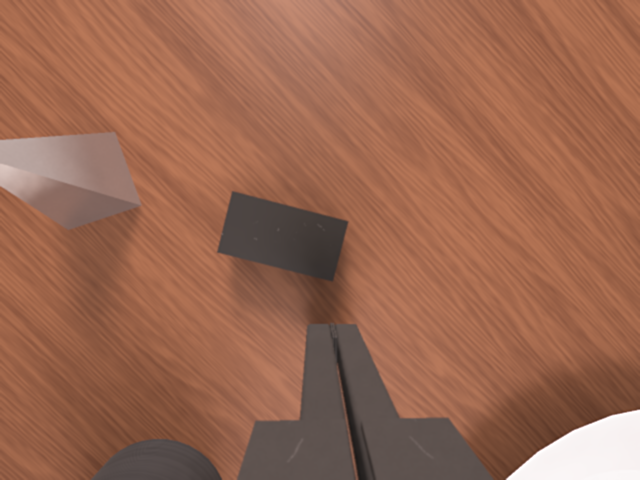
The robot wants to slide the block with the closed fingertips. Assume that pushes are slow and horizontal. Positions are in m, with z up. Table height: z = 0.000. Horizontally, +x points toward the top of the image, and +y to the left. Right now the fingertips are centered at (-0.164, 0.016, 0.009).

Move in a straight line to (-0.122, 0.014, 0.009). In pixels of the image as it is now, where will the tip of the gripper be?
(334, 259)

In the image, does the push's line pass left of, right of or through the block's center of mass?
Right of it

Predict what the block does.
It slides, and turns counterclockwise by about 20° (seen from above).
